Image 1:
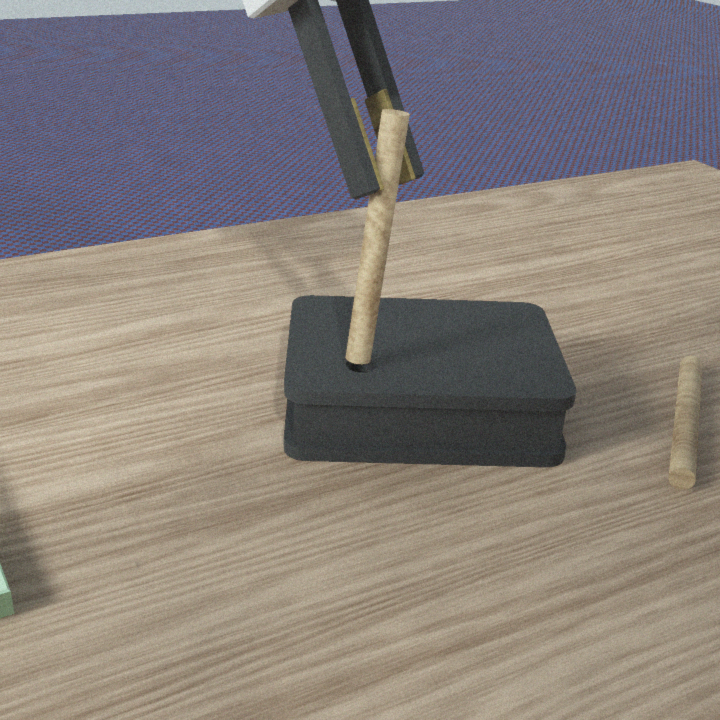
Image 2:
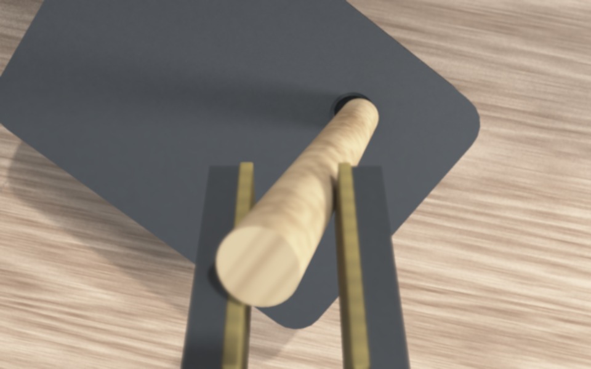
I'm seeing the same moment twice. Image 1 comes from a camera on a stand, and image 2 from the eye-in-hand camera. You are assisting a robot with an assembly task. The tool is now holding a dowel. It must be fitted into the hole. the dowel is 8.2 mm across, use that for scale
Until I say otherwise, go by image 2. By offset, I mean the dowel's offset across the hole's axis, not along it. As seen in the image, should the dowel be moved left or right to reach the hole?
Left
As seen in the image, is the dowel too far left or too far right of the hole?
Too far right
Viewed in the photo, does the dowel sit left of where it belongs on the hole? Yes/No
No
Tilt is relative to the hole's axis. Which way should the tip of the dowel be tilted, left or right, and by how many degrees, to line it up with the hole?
Left, 6.9 degrees
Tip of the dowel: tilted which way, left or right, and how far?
6.9° to the right
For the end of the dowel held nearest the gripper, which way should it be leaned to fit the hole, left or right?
right
